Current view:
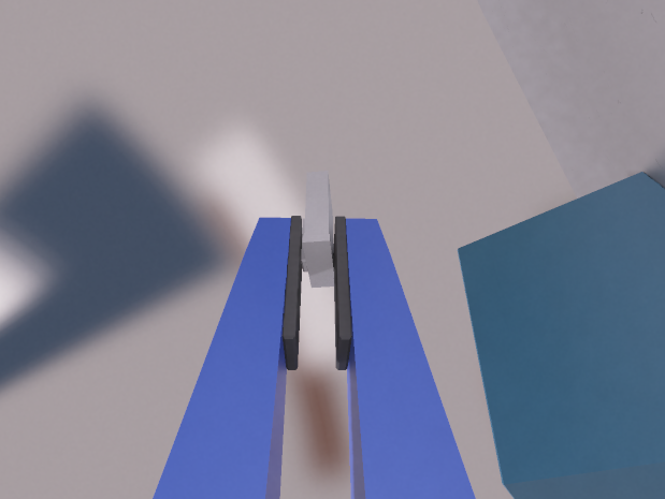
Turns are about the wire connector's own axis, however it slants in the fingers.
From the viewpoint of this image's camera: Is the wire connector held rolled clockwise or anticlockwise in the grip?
Anticlockwise

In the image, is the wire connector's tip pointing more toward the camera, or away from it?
Away

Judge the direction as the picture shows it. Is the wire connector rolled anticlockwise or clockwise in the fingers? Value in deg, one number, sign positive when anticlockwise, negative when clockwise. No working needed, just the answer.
6.6

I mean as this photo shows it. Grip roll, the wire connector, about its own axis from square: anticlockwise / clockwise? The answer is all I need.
Anticlockwise
